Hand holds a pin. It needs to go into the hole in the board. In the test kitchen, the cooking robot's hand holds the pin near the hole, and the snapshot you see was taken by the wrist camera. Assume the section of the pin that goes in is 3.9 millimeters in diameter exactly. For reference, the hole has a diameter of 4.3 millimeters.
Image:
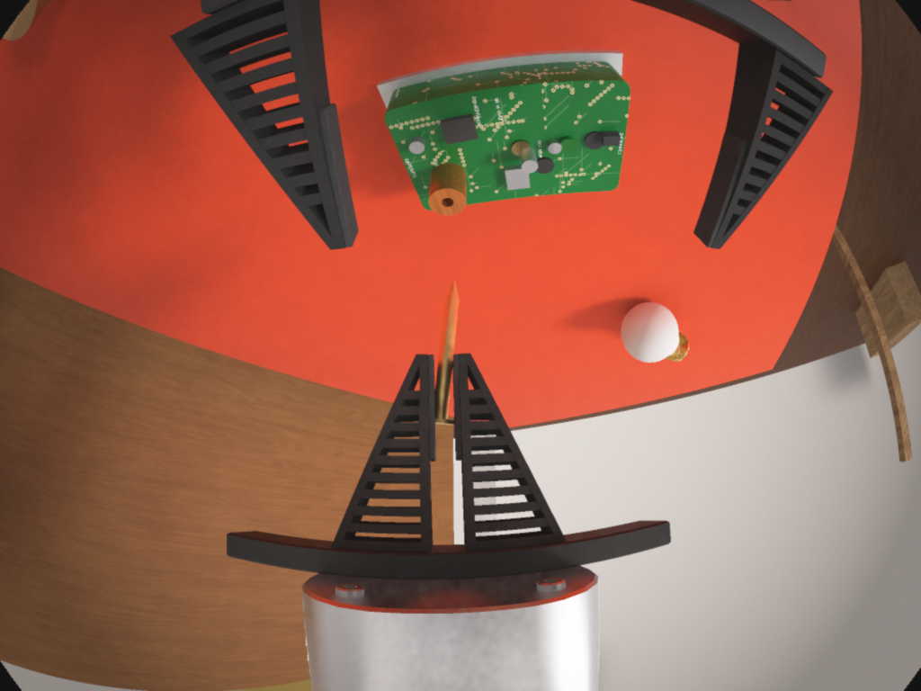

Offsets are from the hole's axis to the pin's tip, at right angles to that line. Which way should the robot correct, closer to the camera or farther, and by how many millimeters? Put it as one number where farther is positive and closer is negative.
+1.3 mm
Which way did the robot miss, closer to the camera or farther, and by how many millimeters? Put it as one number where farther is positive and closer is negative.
-1.3 mm
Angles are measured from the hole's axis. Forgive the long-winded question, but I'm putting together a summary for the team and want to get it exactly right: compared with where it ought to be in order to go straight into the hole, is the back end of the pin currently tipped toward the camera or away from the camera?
Away
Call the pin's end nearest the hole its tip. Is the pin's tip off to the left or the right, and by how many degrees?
The right, 5°
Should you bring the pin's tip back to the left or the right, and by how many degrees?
The left, 5°
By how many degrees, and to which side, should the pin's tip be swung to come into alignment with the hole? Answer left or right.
5 degrees, left
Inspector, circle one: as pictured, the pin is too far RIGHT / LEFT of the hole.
Right
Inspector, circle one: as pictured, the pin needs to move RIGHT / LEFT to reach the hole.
Left
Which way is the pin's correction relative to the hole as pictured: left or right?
Left
